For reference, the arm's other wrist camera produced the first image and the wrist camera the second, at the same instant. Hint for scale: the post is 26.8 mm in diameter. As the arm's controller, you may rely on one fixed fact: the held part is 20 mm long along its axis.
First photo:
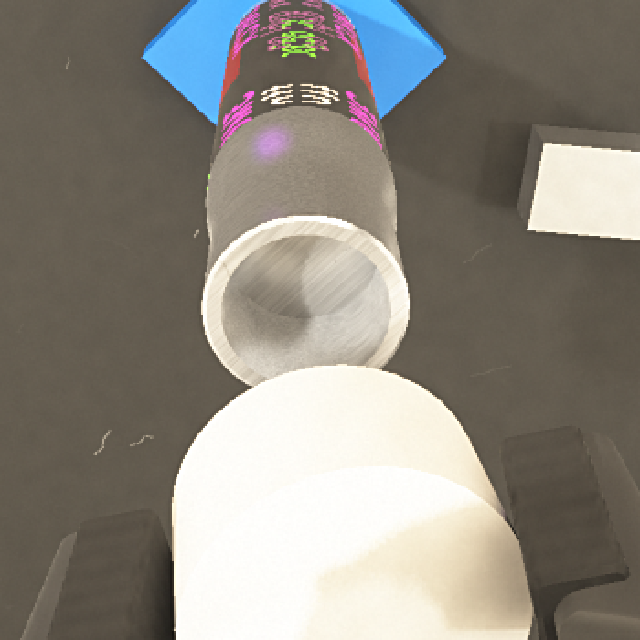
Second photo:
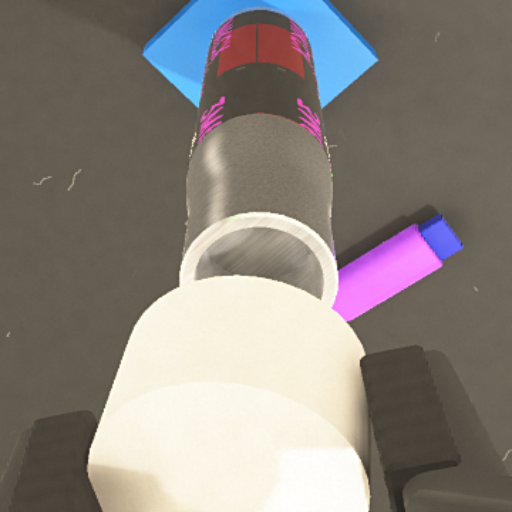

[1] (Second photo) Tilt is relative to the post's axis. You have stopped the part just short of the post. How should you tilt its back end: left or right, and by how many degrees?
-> Right, 6°
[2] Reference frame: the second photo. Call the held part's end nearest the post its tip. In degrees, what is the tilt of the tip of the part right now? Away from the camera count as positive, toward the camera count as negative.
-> -4°
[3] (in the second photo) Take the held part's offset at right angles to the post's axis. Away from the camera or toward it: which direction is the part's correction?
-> Away from the camera.
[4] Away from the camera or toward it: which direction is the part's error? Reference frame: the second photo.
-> Toward the camera.
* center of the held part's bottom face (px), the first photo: [328, 503]
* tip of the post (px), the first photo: [306, 312]
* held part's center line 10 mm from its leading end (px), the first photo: [342, 560]
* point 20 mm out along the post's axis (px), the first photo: [310, 395]
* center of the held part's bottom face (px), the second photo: [246, 374]
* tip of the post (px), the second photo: [258, 284]
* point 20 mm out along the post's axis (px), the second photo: [258, 356]
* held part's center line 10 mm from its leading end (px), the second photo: [237, 428]
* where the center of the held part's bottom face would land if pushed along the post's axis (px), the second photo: [249, 253]
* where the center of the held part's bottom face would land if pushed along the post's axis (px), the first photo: [319, 352]
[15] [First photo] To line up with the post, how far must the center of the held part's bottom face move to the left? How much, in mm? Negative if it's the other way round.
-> 1.4
